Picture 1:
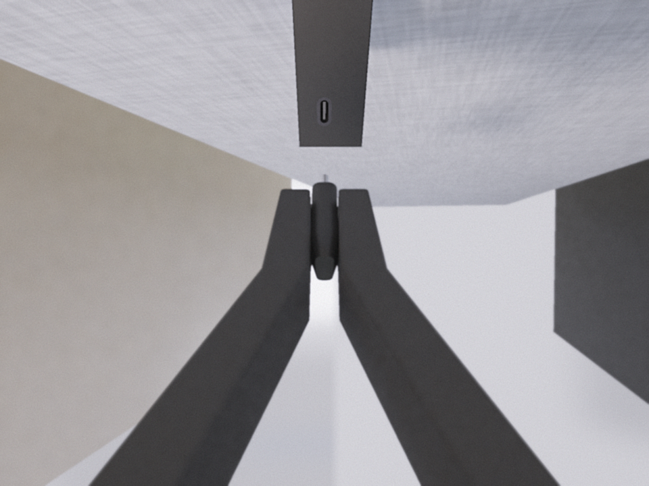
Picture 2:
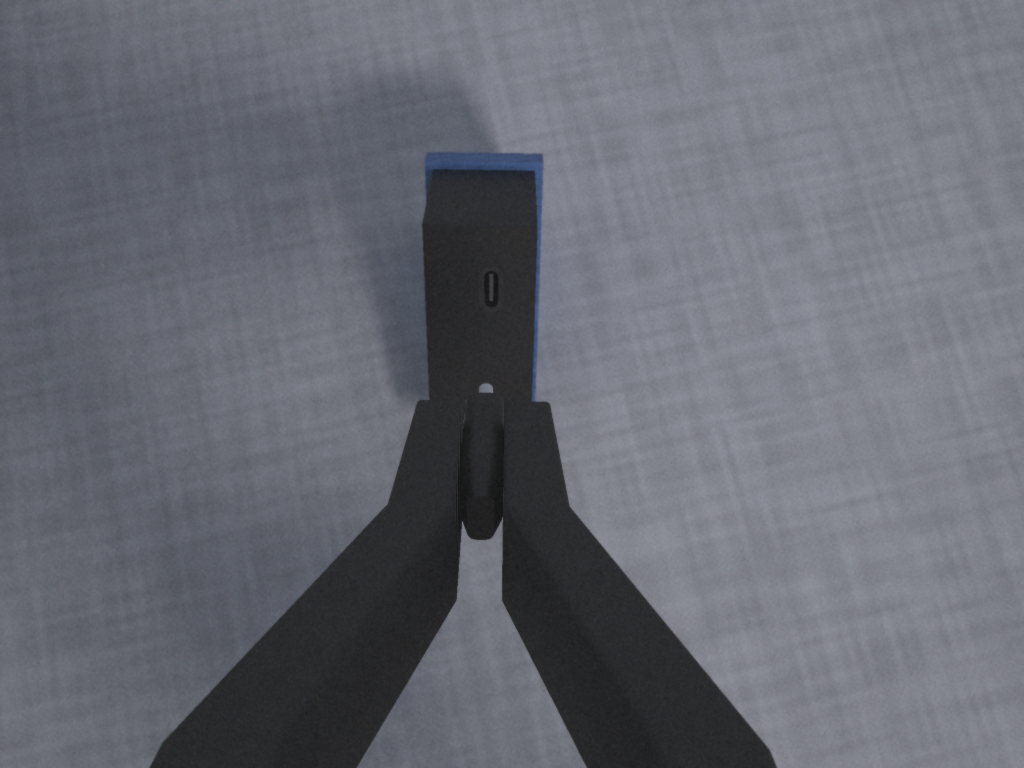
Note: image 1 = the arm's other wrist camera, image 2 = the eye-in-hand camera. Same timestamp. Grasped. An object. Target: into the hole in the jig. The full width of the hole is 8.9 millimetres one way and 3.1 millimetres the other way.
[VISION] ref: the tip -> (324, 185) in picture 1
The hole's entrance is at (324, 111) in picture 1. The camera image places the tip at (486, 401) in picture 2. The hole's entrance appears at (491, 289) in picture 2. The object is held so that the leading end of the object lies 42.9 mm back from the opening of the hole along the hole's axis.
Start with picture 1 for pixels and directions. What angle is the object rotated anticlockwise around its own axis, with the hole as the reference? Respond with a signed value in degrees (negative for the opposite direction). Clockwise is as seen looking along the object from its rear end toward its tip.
0
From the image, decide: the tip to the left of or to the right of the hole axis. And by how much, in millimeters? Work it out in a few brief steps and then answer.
Tip at (324, 185), hole at (324, 111)
Gap along the axis ≈ 42.9 mm
Pushed straight in, it lands at (324, 111)
Its miss has a component of 0.0 px to the right
Scale that way ≈ 2.79 px/mm
Offset = 0.0 / 2.79 = 0.0 mm
Final answer: 0.0 mm
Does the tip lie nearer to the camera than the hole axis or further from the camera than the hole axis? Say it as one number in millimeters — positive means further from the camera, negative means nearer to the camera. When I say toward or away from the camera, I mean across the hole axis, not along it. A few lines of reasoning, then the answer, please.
Picture 1: tip at (324, 185), hole at (324, 111)
Picture 2: tip at (486, 401), hole at (491, 289)
Let g be the gap along the axis, d the offset away from picture 1's camera, and s the offset to the right in picture 1
s ≈ 0.0 mm
In picture 1 it looks 20.0 mm out along the axis: 0.47 g + 0.88 d = 20.0
In picture 2 it looks 20.1 mm out along the axis: 0.47 g - 0.88 d + 0.03 s = 20.1
Solving: g = 42.7 mm, d = -0.1 mm
Final answer: -0.1
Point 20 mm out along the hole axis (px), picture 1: (324, 142)
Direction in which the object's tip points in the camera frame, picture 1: [0.00, -0.72, 0.70]
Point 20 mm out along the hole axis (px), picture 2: (489, 336)
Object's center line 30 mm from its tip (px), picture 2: (480, 512)
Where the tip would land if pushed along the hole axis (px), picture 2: (491, 289)
